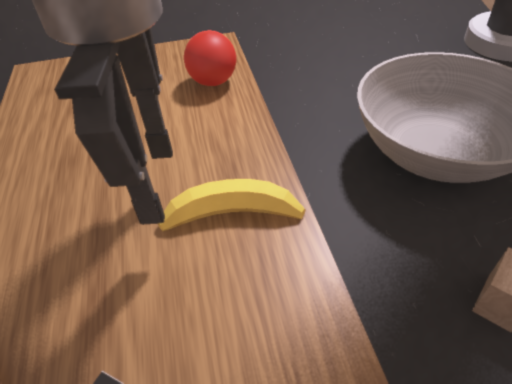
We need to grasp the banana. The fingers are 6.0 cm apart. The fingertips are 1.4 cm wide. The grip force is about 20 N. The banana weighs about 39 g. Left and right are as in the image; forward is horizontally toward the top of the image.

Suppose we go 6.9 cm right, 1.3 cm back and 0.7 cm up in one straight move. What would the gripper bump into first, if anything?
Nothing
